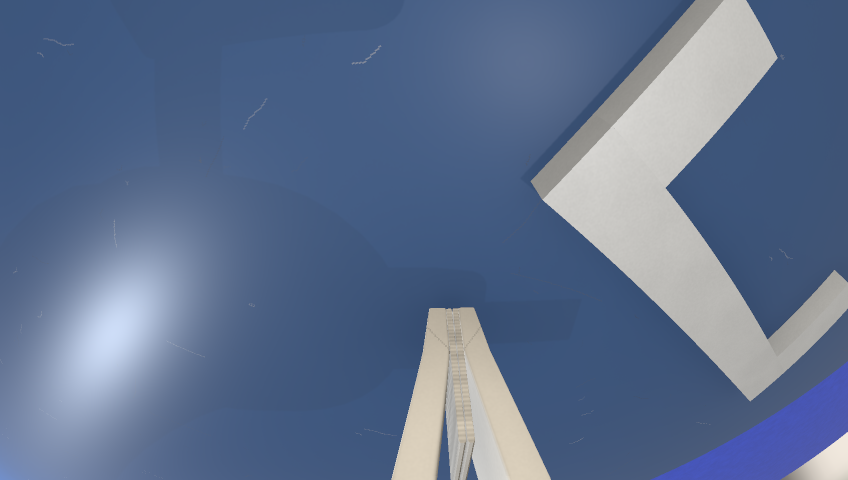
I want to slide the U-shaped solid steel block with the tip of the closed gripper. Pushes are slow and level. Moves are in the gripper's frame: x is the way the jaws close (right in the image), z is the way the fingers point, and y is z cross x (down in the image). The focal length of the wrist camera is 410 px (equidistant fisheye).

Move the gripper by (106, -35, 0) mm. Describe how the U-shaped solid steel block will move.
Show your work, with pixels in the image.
The push goes from (449, 339) to (778, 231).
In the image, it goes mostly right.
The center of mass is at (737, 286).
The push's line passes above the center of mass.
Pushing right, above the center of mass, turns it clockwise.
Answer: It slides, and turns clockwise by about 35° (seen from above).

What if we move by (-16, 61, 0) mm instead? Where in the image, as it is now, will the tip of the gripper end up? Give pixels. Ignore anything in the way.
(398, 448)

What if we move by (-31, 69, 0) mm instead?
(361, 456)

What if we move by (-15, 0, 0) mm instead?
(395, 339)

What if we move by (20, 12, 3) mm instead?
(510, 357)

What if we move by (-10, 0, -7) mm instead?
(412, 358)
